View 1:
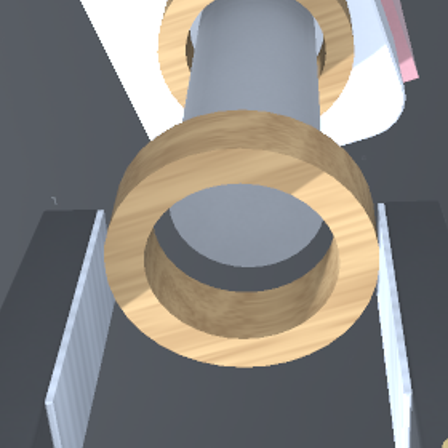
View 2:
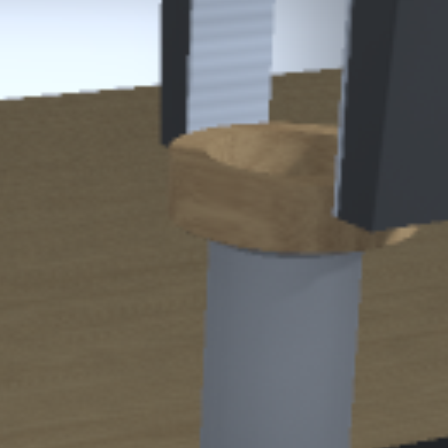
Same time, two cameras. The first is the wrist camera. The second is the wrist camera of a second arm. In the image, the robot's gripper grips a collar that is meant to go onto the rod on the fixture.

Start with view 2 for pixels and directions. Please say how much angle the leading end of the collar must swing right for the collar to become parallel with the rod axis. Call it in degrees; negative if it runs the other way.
0

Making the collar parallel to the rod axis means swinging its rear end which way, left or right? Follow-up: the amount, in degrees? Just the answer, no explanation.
0 degrees

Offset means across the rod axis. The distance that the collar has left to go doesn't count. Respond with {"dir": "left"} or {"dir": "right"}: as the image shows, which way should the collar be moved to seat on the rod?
{"dir": "left"}

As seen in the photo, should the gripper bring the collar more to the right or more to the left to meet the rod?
It should bring it more to the left.

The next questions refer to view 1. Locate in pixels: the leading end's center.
(244, 220)

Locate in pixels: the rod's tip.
(247, 205)

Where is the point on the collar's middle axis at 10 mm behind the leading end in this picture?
(242, 263)

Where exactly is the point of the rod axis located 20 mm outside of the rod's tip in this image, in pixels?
(242, 292)

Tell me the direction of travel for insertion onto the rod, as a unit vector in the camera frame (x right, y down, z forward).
[0.00, -0.48, 0.88]

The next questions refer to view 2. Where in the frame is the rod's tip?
(286, 235)

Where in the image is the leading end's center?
(291, 217)

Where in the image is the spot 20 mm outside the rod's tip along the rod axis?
(293, 110)

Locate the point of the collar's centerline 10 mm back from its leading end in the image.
(295, 154)

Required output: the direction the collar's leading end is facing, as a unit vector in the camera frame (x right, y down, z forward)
[0.00, 0.95, 0.30]

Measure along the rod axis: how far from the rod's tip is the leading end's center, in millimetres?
3 mm

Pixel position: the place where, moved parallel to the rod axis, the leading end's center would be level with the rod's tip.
(290, 235)

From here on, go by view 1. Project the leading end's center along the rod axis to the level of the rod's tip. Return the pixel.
(245, 208)
